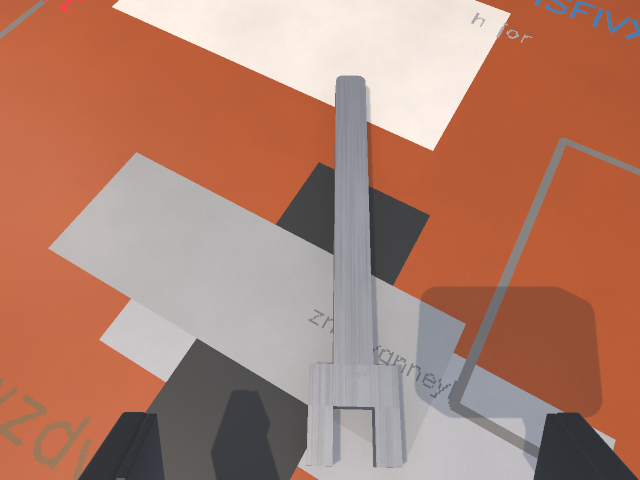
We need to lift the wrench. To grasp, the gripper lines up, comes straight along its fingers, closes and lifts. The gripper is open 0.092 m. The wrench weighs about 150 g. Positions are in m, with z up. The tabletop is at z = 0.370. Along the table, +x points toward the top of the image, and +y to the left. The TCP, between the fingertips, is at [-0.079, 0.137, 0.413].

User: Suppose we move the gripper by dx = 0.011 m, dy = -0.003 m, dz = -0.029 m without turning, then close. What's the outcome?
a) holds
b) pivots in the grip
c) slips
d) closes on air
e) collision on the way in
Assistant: a
